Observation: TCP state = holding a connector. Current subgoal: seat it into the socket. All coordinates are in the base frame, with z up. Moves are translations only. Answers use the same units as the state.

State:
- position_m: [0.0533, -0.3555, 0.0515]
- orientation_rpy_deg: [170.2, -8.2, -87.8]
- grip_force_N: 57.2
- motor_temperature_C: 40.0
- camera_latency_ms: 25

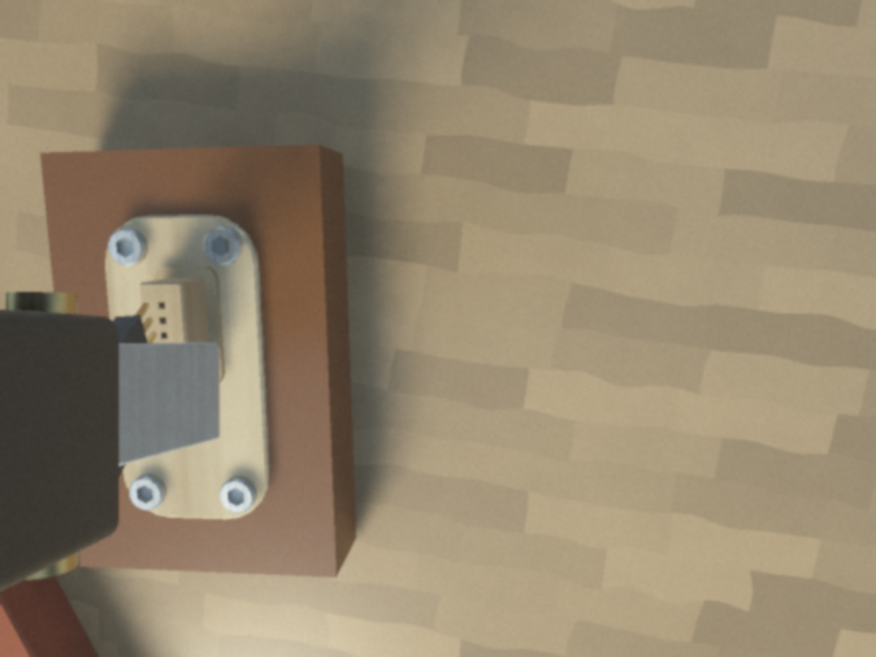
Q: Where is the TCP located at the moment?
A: [0.0533, -0.3555, 0.0515]

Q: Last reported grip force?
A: 57.2 N

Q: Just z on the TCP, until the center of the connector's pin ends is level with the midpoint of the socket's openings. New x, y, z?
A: [0.0533, -0.3555, 0.0460]
